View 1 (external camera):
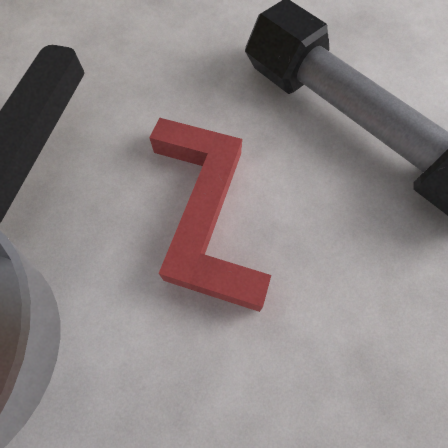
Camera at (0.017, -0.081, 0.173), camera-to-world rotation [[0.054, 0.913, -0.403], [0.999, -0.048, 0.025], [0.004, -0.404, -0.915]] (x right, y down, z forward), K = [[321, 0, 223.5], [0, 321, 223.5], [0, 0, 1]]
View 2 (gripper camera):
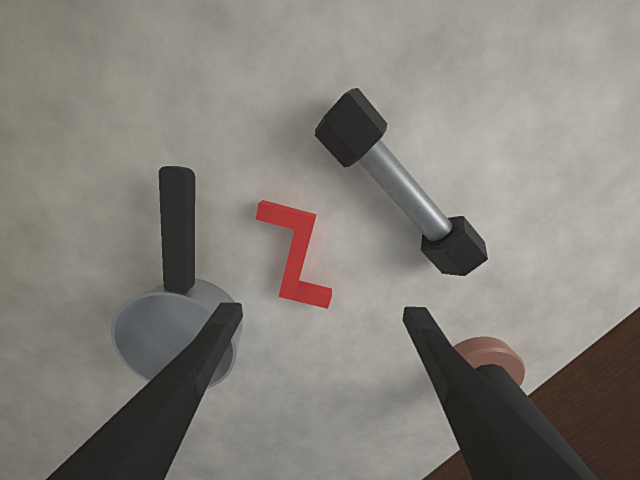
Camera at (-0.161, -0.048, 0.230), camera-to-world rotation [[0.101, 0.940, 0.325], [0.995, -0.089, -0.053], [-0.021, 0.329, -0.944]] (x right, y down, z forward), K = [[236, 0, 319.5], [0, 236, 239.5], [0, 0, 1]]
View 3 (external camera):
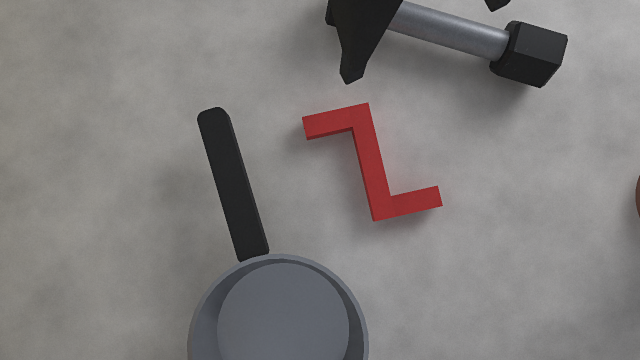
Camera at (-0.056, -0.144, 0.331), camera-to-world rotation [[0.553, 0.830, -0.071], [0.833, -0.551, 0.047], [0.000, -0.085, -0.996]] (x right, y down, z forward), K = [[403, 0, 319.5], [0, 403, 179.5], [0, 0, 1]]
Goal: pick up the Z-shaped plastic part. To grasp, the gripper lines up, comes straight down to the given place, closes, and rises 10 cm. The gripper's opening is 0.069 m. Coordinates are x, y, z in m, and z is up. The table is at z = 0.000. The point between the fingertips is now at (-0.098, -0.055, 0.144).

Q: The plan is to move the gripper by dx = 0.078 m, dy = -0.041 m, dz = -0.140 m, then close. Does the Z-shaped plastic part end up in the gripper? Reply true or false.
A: false

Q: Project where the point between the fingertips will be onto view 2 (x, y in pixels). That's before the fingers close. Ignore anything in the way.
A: (294, 295)
